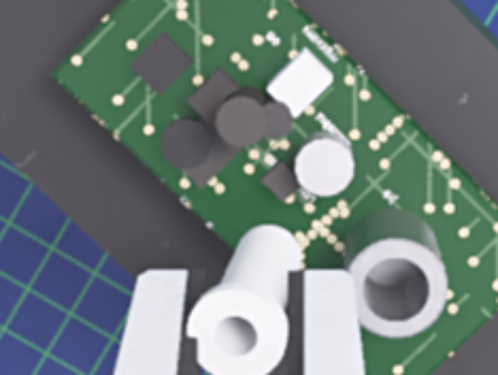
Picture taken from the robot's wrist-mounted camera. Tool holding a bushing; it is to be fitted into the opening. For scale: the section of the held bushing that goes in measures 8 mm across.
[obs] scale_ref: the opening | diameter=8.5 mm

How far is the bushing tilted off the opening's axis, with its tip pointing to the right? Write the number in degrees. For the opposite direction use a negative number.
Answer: 7
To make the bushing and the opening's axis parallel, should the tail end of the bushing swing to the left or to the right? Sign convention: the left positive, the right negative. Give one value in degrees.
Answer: -7
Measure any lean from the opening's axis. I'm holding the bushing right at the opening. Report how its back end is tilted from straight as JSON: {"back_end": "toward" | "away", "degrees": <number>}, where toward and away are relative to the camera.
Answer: {"back_end": "away", "degrees": 5}
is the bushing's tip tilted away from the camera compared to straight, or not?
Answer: no
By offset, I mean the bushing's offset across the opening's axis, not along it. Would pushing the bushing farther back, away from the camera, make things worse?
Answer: No
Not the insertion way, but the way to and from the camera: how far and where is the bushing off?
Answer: 4.8 mm too close to the camera
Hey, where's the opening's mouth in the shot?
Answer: (396, 289)
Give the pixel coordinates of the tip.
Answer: (269, 255)
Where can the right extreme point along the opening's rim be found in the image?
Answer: (430, 289)
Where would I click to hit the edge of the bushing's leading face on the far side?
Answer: (270, 285)
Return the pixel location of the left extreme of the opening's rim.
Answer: (362, 290)
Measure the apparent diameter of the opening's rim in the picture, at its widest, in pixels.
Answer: 68
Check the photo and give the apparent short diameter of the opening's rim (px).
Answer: 64
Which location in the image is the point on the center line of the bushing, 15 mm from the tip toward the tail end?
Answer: (248, 305)
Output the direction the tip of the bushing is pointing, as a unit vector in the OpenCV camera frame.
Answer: [0.14, -0.25, 0.96]
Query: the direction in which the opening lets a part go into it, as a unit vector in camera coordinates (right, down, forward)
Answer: [0.02, -0.16, 0.99]
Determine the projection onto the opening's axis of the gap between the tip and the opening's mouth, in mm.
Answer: 0.7
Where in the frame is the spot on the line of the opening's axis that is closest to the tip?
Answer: (396, 291)
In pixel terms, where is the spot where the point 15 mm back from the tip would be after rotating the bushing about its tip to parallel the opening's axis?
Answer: (263, 294)
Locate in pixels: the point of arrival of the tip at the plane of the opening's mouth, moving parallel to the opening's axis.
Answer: (269, 254)
